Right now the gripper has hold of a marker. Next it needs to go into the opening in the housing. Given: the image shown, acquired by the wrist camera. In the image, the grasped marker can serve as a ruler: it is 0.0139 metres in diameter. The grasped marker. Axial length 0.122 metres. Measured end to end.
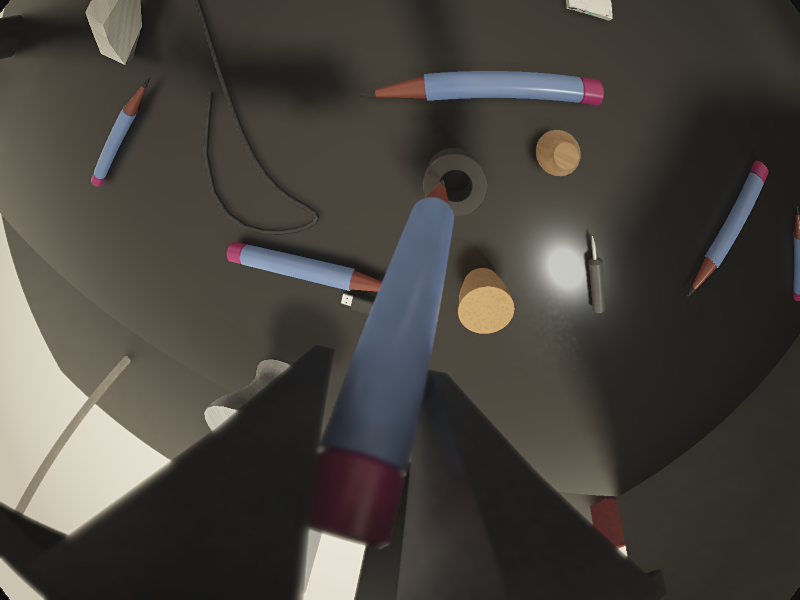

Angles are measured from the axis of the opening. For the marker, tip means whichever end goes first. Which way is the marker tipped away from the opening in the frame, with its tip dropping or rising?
rising

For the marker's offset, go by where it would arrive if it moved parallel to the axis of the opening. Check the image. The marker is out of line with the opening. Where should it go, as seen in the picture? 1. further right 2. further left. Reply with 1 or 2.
1

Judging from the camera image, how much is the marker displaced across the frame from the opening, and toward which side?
5.8 mm toward the left

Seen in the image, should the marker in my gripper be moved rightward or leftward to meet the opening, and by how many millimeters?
Rightward, 5.8 mm

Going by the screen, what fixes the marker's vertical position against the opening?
Bring it lower

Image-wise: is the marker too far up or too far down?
Too far up

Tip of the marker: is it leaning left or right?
Right.

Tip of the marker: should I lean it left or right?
Left.
